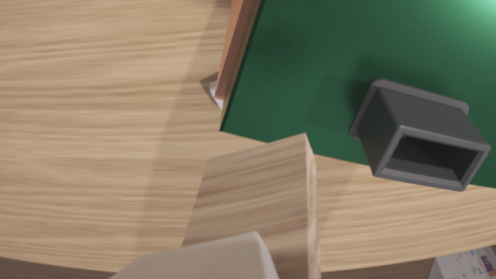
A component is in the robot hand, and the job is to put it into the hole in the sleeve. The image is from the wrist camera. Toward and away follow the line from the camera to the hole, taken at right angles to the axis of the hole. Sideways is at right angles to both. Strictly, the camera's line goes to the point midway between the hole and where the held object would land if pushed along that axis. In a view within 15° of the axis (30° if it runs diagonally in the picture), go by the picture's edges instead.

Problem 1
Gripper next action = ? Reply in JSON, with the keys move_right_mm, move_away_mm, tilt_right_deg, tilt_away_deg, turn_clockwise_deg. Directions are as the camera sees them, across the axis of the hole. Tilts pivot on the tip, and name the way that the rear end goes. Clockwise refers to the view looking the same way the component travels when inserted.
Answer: {"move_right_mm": 34.6, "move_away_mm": 25.9, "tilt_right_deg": 4, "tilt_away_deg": 3, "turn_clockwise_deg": 38}
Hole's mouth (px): (434, 162)
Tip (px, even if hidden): (261, 156)
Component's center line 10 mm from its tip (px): (257, 190)
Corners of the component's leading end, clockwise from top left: (214, 158), (301, 135), (309, 154), (223, 175)
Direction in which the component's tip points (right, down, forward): [0.10, -0.33, 0.94]
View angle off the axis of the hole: 44°
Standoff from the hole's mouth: 10 mm
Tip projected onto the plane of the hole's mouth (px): (261, 127)
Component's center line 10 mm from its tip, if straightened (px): (261, 191)
